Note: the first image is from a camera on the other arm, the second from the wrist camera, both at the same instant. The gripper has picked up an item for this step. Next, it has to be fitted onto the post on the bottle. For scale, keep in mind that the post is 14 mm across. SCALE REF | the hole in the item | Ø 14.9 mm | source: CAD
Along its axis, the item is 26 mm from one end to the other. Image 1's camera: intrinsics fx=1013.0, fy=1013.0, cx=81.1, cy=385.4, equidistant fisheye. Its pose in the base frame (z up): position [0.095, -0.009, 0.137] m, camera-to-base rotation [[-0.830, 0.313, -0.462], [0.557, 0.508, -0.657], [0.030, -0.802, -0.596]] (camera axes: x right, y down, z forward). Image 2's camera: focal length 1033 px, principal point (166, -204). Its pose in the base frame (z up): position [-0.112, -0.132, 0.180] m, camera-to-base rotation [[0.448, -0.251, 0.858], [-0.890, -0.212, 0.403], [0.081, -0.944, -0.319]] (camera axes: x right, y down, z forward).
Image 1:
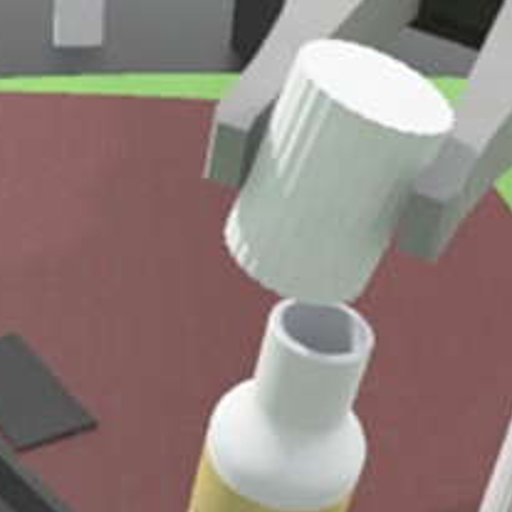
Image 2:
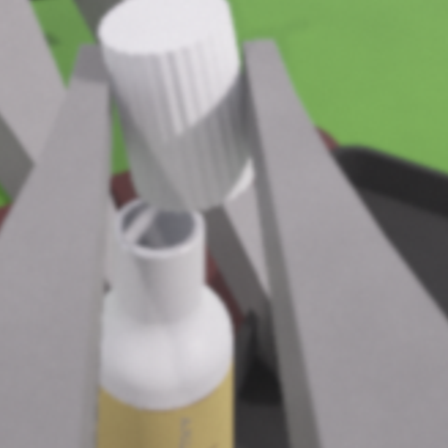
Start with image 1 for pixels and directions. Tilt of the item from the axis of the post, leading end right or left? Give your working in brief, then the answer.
Leading end at (296, 254)
20 mm back along its center line: (358, 125)
If it were straight, that would be at (331, 113)
The difference has a component of 29.4 px right
At about 8.63 px/mm, that's 29.4 / 8.63 = 3.4 mm
Its back end leans asin(3.4 / 20) = 10° that way, so its leading end points left
Answer: left
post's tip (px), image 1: (322, 326)
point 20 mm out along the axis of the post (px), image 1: (360, 196)
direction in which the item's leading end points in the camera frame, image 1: [-0.24, 0.67, 0.71]
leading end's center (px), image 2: (195, 170)
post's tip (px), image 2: (158, 224)
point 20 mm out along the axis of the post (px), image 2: (155, 108)
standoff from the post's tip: 9.2 mm
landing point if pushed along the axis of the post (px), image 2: (195, 221)
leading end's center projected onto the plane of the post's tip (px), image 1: (281, 311)
